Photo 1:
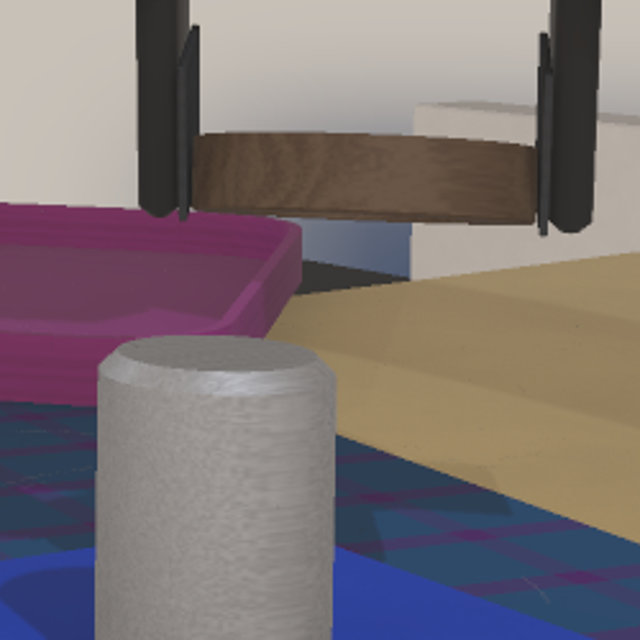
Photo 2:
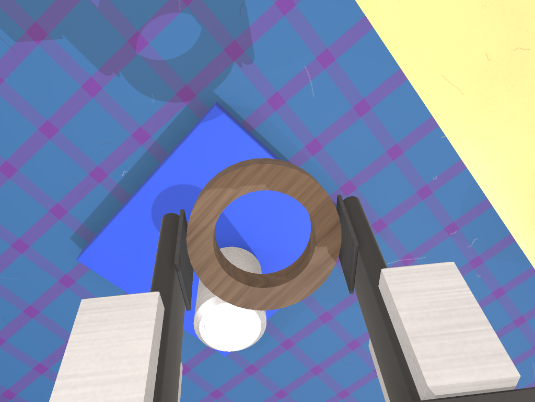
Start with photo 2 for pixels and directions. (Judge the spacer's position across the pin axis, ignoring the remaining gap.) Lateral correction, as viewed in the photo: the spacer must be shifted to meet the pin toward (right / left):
Left

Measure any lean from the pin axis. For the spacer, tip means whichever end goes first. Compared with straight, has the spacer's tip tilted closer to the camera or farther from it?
Farther from the camera.

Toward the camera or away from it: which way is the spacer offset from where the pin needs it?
Toward

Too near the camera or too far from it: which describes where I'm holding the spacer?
Too near the camera.

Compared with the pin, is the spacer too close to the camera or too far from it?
Too close
